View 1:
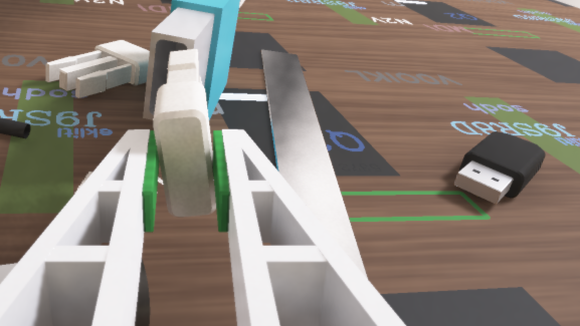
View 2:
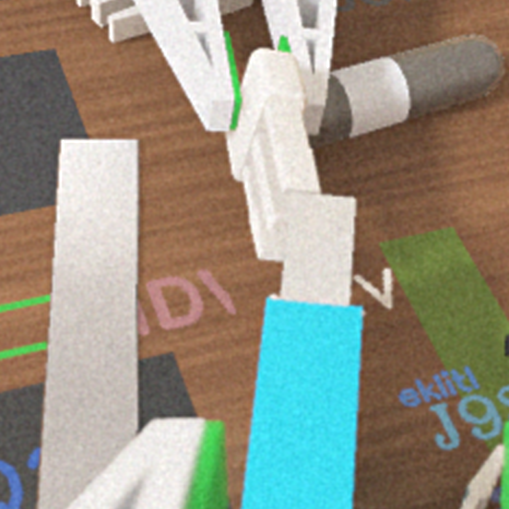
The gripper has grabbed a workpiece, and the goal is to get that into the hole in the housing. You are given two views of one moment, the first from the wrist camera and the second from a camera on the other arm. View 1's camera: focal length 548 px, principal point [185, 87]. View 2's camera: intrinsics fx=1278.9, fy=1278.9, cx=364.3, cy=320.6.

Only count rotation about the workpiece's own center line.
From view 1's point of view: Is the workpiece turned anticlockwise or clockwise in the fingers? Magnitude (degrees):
anticlockwise, 7°
